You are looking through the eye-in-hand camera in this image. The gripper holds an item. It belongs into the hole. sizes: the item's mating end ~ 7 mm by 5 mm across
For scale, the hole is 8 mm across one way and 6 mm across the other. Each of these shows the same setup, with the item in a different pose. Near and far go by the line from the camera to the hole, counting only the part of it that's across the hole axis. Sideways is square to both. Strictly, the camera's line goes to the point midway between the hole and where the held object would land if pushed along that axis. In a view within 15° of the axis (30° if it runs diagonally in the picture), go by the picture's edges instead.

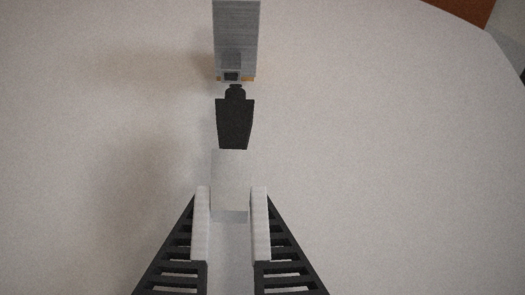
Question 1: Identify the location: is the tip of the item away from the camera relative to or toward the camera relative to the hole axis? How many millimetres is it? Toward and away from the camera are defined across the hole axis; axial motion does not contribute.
Away, 2.3 mm
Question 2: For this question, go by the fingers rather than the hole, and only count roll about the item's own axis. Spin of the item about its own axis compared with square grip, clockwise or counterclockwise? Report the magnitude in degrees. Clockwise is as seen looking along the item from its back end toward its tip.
0.0°
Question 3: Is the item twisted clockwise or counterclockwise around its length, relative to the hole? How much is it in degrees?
0.0°
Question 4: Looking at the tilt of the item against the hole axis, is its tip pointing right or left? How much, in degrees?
Right, 1.2°
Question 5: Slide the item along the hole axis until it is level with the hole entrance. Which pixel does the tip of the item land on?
(235, 79)
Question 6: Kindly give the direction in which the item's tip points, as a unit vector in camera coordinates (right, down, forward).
[0.04, -0.76, 0.64]
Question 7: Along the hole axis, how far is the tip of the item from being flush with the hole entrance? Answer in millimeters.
6.2 mm

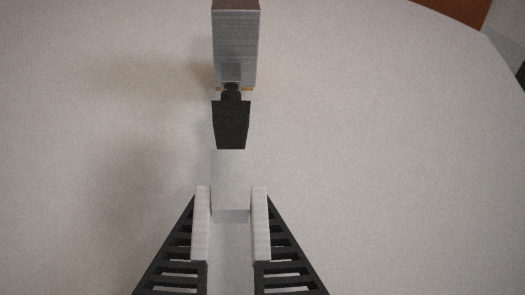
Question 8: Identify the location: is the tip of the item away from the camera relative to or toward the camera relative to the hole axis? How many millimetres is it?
0.0 mm
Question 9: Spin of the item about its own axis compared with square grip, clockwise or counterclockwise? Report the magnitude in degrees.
0.0°
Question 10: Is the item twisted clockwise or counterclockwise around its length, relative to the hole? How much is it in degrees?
0.0°
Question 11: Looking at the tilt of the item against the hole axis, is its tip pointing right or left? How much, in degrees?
0.0°
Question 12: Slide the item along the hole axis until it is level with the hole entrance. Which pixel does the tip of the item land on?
(231, 88)
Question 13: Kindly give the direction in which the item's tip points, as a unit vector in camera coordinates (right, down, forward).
[0.00, -0.75, 0.66]
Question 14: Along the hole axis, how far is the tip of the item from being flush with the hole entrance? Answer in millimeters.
0.7 mm

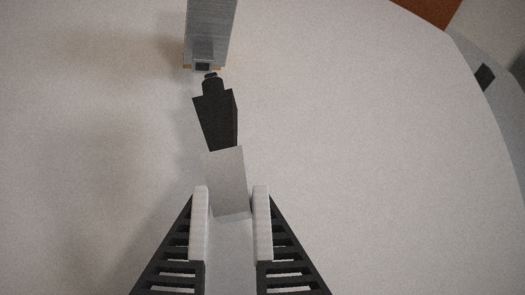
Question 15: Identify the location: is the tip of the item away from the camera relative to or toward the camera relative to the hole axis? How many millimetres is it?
Away, 0.5 mm
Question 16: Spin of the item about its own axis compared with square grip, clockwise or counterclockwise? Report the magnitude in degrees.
Counterclockwise, 10.0°
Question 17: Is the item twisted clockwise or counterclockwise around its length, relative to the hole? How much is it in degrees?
Counterclockwise, 19.8°
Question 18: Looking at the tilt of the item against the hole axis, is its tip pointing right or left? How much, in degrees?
Left, 4.8°
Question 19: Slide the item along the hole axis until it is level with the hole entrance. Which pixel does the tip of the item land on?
(210, 67)
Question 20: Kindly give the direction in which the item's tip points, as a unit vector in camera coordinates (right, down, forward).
[-0.16, -0.84, 0.53]
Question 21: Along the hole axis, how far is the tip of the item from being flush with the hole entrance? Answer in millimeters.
7.5 mm

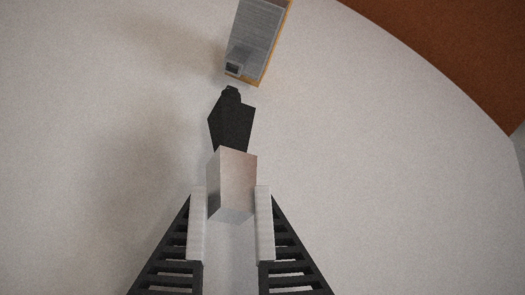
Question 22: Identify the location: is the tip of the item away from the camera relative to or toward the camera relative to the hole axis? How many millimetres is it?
Away, 4.0 mm
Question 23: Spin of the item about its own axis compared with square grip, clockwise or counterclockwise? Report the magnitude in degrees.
Clockwise, 25.0°
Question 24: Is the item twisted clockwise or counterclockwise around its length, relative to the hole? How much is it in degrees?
Clockwise, 12.0°
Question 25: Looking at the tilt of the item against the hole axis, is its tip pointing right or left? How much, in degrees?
Left, 19.4°
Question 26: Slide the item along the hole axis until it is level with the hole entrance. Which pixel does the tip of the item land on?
(237, 78)
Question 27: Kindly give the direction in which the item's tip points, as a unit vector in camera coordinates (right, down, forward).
[0.00, -0.75, 0.66]
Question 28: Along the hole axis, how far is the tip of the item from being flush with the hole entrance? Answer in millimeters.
12.5 mm

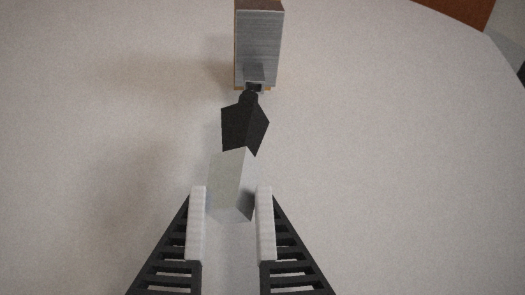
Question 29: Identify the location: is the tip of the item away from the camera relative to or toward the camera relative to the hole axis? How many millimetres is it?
Away, 0.4 mm
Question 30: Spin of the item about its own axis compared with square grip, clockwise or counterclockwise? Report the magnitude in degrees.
Counterclockwise, 29.6°
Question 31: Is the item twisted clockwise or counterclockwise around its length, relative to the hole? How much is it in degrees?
Counterclockwise, 29.7°
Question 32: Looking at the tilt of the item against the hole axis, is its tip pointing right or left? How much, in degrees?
Right, 8.7°
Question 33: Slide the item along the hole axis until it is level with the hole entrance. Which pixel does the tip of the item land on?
(249, 88)
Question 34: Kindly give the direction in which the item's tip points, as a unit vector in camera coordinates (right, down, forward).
[0.16, -0.73, 0.67]
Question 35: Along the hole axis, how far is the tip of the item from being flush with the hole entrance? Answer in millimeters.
2.5 mm

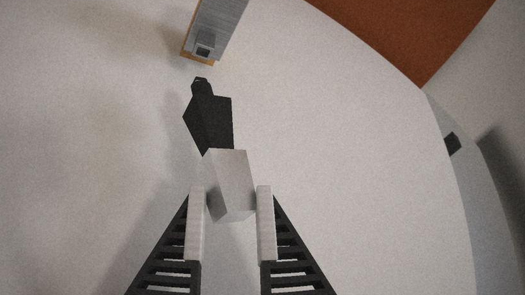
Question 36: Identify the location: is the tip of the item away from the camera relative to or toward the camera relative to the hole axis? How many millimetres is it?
Away, 1.4 mm
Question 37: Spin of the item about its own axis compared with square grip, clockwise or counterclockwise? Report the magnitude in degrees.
Clockwise, 27.0°
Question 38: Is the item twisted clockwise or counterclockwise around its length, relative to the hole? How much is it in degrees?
Clockwise, 2.9°
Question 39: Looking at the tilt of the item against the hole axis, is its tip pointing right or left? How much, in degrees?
Left, 15.7°
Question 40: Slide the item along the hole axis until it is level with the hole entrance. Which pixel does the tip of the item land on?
(203, 54)
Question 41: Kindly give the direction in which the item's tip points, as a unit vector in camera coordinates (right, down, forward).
[-0.25, -0.81, 0.54]
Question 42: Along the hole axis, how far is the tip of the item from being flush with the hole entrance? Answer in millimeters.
26.9 mm

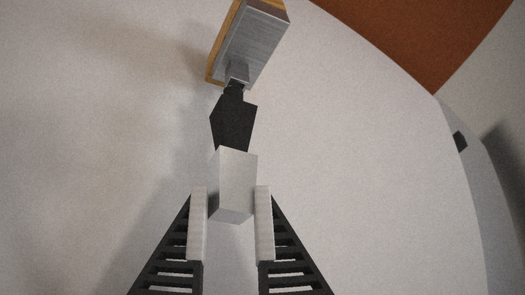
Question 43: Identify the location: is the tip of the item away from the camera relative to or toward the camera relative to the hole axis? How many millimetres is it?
Toward, 0.3 mm
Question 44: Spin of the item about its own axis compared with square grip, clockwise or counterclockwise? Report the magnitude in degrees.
Clockwise, 23.1°
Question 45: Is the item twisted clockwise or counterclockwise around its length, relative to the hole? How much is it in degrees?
Clockwise, 1.0°
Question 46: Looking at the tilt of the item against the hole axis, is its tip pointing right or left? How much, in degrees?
Right, 0.9°
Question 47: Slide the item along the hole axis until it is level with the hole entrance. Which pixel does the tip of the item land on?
(233, 86)
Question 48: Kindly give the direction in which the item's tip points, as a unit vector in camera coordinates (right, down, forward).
[0.02, -0.77, 0.64]
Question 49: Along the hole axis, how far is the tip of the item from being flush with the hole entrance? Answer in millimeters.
0.2 mm

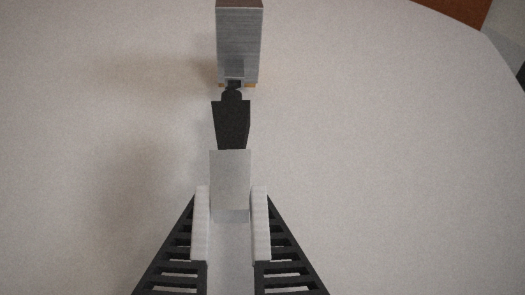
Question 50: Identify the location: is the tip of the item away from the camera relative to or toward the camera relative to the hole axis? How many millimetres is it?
0.0 mm
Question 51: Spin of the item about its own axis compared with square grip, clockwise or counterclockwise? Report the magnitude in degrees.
Counterclockwise, 3.0°
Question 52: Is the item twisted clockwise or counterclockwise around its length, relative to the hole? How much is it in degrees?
Counterclockwise, 3.0°
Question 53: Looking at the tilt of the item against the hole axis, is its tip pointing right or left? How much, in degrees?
Right, 0.1°
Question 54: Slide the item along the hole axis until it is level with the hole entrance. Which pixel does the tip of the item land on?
(231, 83)
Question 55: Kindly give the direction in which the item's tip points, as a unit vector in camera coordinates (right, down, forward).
[0.01, -0.75, 0.66]
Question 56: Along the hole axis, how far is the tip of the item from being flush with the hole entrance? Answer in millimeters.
4.8 mm
